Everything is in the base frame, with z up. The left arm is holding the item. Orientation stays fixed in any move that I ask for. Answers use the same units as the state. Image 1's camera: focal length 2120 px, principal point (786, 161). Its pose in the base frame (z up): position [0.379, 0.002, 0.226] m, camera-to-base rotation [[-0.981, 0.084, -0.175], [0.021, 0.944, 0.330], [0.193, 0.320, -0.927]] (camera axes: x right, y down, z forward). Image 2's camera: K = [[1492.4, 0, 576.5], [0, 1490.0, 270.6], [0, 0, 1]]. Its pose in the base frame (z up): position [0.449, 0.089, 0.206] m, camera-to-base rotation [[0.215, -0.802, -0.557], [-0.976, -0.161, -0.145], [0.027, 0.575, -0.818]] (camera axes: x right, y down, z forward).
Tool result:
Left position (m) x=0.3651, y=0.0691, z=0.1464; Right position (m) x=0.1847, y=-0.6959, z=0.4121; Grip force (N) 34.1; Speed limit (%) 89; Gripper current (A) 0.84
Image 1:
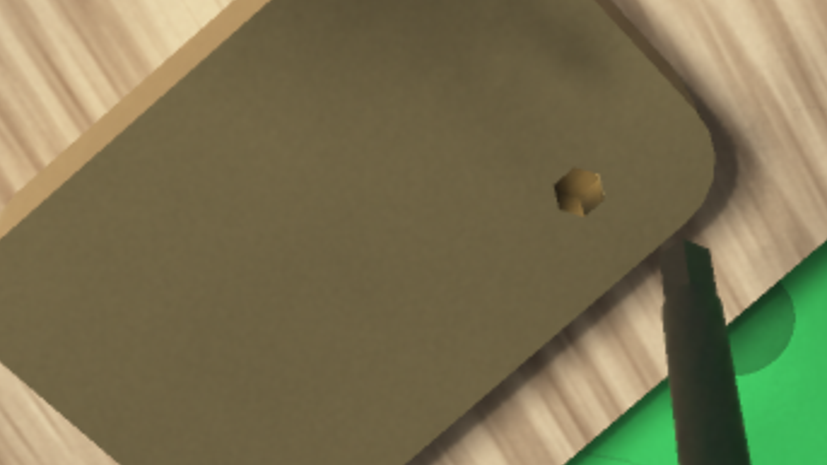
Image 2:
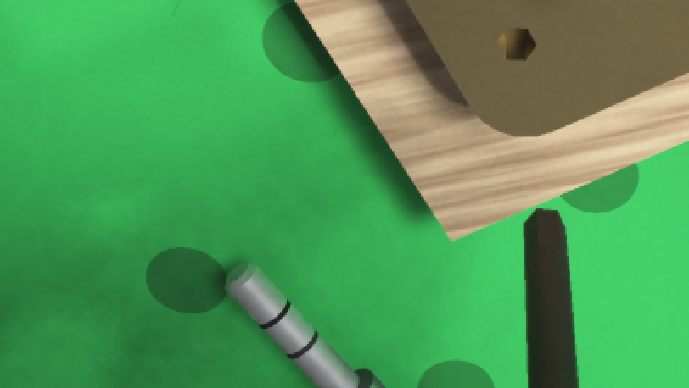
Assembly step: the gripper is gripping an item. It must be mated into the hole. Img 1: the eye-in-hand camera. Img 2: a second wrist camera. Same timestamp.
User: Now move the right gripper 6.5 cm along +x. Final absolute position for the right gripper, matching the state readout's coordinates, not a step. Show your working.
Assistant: Now at x=0.1847, y=-0.6959, z=0.4121
Move by x=0.0650, y=0.0000, z=0.0000
x: 0.1847 + 0.0650 = 0.2497
y: -0.6959 + 0.0000 = -0.6959
z: 0.4121 + 0.0000 = 0.4121
Final answer: x=0.2497, y=-0.6959, z=0.4121

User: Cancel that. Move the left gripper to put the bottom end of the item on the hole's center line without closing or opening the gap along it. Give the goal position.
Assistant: x=0.3709, y=0.0738, z=0.1464
